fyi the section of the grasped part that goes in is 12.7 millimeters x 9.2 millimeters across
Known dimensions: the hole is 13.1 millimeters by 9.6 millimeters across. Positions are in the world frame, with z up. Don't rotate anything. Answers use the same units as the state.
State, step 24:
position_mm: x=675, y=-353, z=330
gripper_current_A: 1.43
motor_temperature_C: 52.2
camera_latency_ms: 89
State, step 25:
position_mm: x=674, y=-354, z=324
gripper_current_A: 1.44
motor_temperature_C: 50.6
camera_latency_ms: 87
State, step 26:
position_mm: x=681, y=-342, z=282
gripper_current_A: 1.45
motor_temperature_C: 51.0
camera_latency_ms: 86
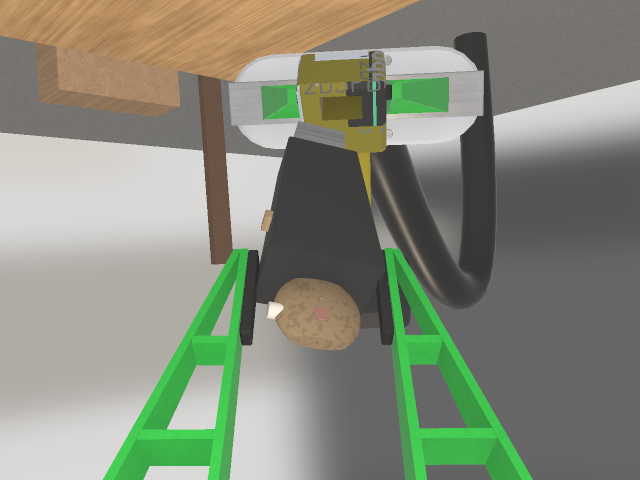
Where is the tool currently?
x=681, y=-342, z=282

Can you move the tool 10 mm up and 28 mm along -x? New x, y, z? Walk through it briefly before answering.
Now at x=681, y=-342, z=282
Move by x=-28, y=0, z=10
x: 681 - 28 = 653
y: -342 + 0 = -342
z: 282 + 10 = 292
Answer: x=653, y=-342, z=292

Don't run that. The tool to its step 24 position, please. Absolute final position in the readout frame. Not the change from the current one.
x=675, y=-353, z=330
